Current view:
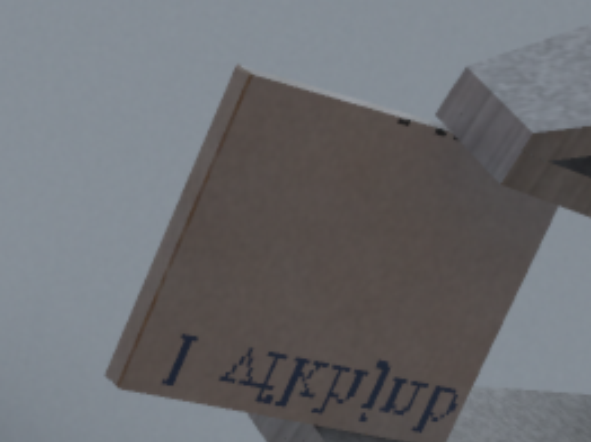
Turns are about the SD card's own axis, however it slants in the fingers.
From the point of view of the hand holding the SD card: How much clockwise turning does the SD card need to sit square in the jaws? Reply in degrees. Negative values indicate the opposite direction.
-11
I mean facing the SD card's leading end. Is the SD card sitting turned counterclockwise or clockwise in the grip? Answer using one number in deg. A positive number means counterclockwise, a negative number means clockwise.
+11
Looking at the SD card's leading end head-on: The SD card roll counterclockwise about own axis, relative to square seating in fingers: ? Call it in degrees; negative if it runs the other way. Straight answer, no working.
+11
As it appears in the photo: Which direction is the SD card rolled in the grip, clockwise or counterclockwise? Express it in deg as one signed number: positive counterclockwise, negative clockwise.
+11
